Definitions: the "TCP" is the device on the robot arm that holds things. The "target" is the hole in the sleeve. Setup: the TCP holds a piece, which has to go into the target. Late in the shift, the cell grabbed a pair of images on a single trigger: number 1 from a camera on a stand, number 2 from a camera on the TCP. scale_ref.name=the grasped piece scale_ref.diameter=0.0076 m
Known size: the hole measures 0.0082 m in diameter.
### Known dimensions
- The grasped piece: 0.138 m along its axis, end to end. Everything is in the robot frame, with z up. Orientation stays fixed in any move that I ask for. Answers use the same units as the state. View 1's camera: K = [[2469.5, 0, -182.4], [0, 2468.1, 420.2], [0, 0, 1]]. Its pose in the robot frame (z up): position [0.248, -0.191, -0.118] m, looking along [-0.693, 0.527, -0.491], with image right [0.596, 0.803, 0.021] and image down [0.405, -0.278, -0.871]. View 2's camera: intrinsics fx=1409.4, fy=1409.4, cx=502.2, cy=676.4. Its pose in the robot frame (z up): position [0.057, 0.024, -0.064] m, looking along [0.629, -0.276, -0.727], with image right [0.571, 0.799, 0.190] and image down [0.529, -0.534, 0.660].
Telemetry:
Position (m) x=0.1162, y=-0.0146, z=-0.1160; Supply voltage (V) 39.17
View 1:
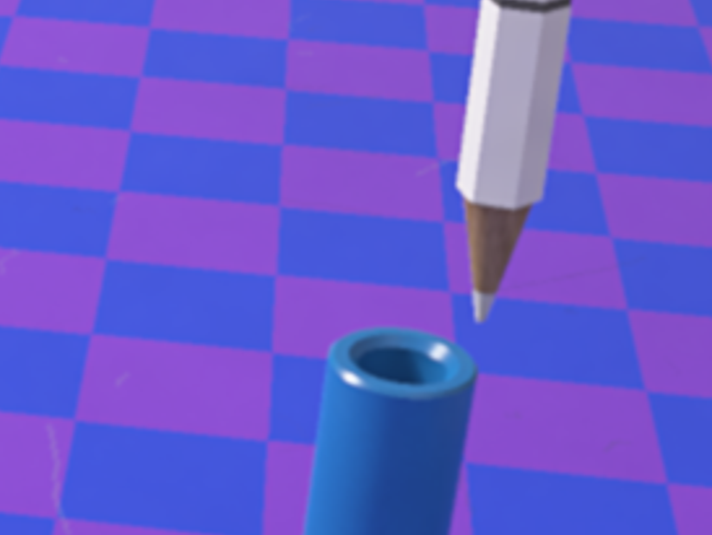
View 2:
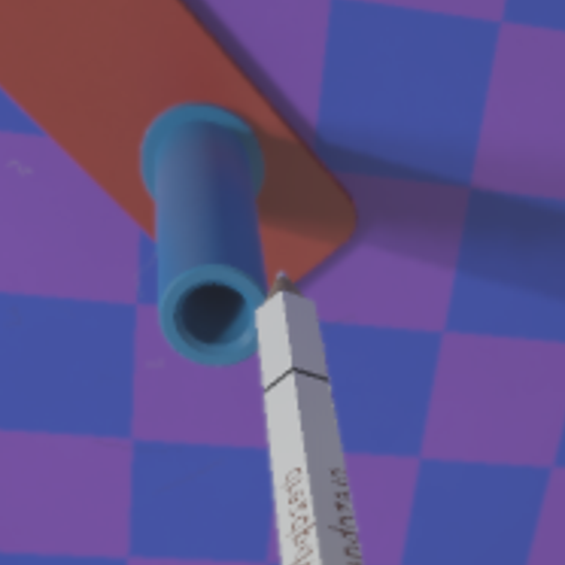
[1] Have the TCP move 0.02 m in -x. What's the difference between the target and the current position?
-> x=-0.0200, y=0.0000, z=0.0000

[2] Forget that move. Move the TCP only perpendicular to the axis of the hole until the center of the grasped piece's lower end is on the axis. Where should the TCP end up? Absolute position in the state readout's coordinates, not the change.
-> x=0.1158, y=-0.0246, z=-0.1160
